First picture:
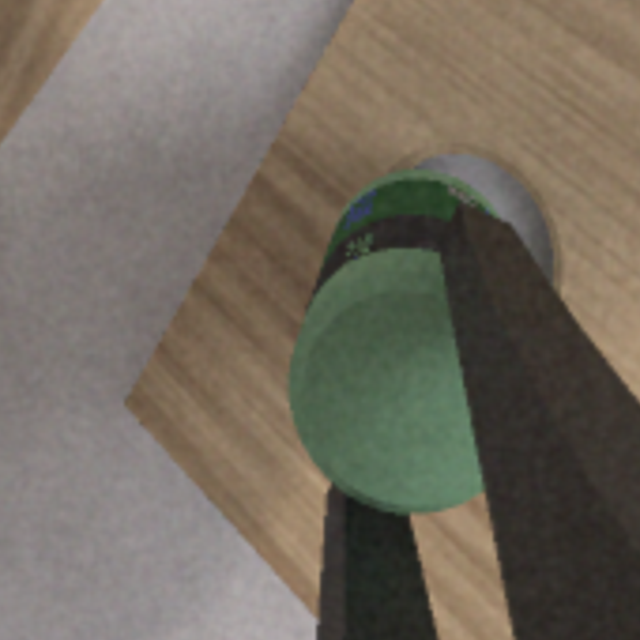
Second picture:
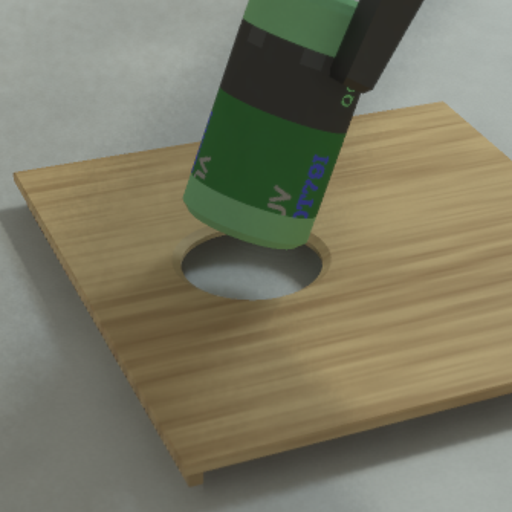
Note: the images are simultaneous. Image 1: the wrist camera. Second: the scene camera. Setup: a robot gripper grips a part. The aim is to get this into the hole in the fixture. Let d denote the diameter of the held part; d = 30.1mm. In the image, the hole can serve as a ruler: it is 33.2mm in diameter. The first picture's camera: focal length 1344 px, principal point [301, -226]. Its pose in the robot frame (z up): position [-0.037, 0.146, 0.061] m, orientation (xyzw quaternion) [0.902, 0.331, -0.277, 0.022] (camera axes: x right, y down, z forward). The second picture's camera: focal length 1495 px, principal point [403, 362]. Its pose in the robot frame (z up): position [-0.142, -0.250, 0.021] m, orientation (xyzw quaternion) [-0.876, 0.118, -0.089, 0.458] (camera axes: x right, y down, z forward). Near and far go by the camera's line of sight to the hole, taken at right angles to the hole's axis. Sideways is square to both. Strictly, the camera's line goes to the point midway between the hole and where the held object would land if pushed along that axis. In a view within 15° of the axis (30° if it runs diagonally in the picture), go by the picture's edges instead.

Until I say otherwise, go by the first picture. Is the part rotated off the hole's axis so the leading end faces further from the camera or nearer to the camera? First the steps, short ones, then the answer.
Leading end at [420, 258]
50 mm back along its center line: [407, 379]
If it were straight, that would be at [256, 318]
The difference has a component of 105.8 px nearer to the camera
At about 6.49 px/mm, that's 105.8 / 6.49 = 16.3 mm
Its back end leans asin(16.3 / 50) = 19° that way, so its leading end points further from the camera
Answer: Further
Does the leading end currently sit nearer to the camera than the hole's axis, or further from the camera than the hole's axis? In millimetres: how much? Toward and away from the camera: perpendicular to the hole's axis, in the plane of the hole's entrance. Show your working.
The first picture: leading end at [420, 258], hole at [458, 254]
The second picture: leading end at [242, 226], hole at [251, 257]
Let g be the gap along the axis, d the offset away from the first picture's camera, and s the offset downward in the first picture
s ≈ -1.6 mm
In the first picture it looks 6.0 mm out along the axis: 0.44 g + 0.9 d + 0.01 s = 6.0
In the second picture it looks 7.1 mm out along the axis: 0.86 g - 0.49 d - 0.11 s = 7.1
Solving: g = 9.3 mm, d = 2.1 mm
Answer: Further, 2.1 mm
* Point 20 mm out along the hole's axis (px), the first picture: [405, 275]
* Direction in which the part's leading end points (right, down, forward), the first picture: [0.12, 0.05, 0.99]
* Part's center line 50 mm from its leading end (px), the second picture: [315, 17]
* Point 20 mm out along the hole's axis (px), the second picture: [250, 181]
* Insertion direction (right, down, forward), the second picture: [-0.05, 0.82, 0.56]
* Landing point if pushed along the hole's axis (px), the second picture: [243, 261]
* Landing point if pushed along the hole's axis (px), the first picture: [444, 249]
